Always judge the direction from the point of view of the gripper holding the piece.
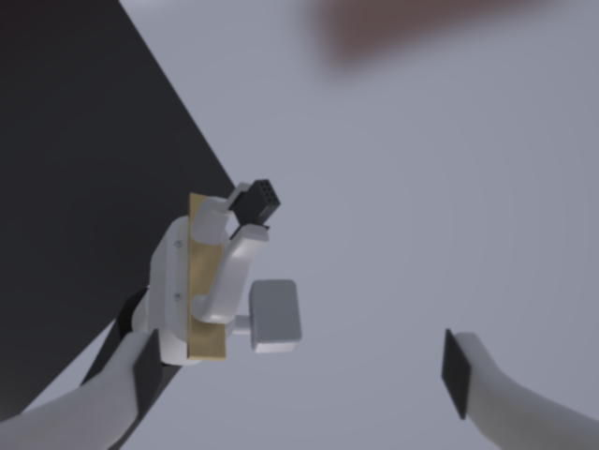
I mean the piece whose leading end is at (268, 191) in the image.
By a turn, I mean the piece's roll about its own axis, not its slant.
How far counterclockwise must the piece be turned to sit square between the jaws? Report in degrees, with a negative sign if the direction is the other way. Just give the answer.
21
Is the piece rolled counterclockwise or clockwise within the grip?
clockwise
